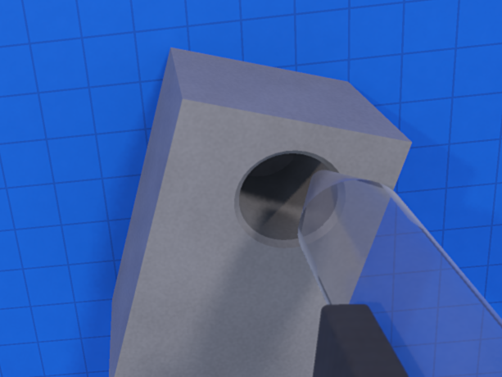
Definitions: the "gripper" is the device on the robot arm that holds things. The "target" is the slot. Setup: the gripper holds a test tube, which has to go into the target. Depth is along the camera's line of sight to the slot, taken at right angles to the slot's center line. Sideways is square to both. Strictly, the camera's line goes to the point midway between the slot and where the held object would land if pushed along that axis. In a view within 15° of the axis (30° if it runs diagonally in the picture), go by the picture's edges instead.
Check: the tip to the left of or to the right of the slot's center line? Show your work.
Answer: Tip at [322, 180], slot at [289, 200]
Gap along the axis ≈ 1.1 mm
Pushed straight in, it lands at [320, 177]
Its miss has a component of 38.5 px to the right
Scale that way ≈ 5.15 px/mm
Offset = 38.5 / 5.15 = 7.5 mm
Answer: Right
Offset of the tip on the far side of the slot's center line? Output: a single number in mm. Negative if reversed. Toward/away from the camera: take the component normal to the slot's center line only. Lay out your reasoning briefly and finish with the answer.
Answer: Tip at [322, 180], slot at [289, 200]
Gap along the axis ≈ 1.1 mm
Pushed straight in, it lands at [320, 177]
Its miss has a component of 7.0 px nearer to the camera
Scale that way ≈ 4.43 px/mm
Offset = 7.0 / 4.43 = 1.6 mm
Answer: -1.6
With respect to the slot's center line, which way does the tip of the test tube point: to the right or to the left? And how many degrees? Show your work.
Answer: Tip at [322, 180]
30 mm back along its center line: [385, 279]
If it were straight, that would be at [385, 279]
The difference has a component of 0.0 px to the right
At about 7.01 px/mm, that's 0.0 / 7.01 = 0.0 mm
Its tail end leans asin(0.0 / 30) = 0° that way
Answer: 0°
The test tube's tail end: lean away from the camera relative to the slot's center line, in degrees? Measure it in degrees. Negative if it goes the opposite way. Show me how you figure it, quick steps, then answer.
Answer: If it were straight, the test tube would be seen about 33° from end-on
It's seen about 33° from end-on
Its tail end leans 33 - 33 = 0°
Answer: 0
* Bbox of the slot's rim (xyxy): [240, 156, 339, 243]
